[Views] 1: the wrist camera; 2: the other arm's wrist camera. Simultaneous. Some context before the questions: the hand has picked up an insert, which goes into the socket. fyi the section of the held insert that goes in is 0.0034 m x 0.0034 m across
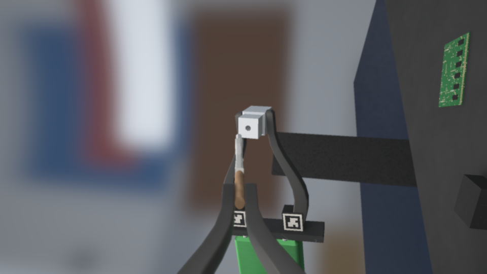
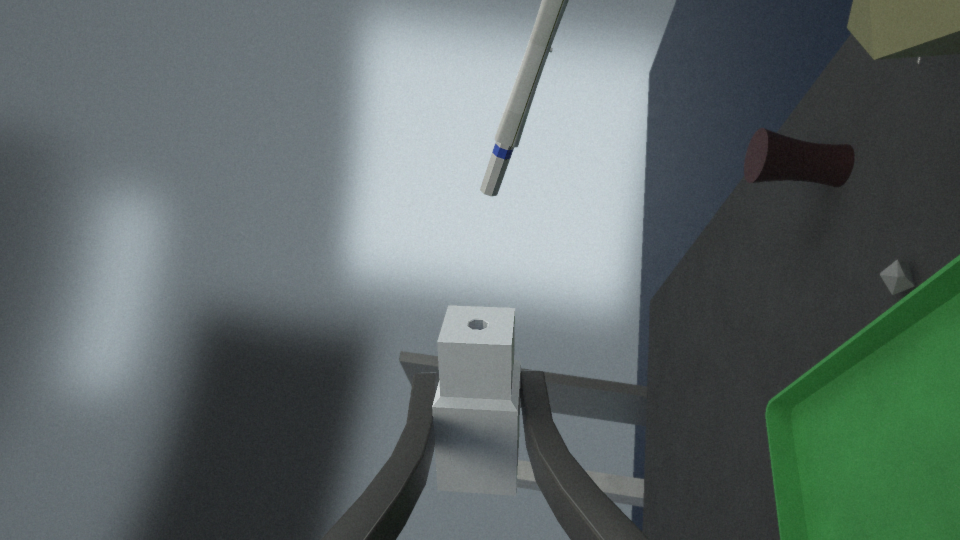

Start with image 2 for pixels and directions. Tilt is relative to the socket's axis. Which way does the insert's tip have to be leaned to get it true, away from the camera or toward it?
Toward

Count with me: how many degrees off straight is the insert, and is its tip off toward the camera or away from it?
13 degrees, away from the camera.

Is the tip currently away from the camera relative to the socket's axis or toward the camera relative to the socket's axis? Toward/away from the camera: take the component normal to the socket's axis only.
away

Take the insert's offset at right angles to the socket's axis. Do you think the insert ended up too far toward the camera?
No

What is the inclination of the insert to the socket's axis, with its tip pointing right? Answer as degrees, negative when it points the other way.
-17

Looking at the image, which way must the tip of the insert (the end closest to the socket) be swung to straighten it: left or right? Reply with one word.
right

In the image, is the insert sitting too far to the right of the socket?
Yes

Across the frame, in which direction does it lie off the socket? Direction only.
right

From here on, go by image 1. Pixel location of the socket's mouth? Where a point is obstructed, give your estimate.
(248, 128)

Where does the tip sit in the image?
(238, 136)

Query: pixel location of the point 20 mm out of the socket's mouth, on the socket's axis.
(239, 135)

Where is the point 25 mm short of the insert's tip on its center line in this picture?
(239, 157)

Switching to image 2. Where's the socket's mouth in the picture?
(478, 324)

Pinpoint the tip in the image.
(488, 191)

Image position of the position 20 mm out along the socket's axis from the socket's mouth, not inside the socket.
(476, 233)

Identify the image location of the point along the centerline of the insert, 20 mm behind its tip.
(523, 89)

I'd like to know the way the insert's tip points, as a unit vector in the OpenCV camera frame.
[-0.28, 0.73, 0.62]

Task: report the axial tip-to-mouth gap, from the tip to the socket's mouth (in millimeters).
28

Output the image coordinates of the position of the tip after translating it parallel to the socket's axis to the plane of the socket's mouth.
(489, 319)

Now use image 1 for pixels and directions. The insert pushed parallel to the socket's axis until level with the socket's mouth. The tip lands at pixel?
(251, 125)

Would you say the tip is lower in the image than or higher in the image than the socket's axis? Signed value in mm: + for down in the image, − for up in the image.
-2

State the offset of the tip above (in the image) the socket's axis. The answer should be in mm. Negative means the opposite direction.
+2
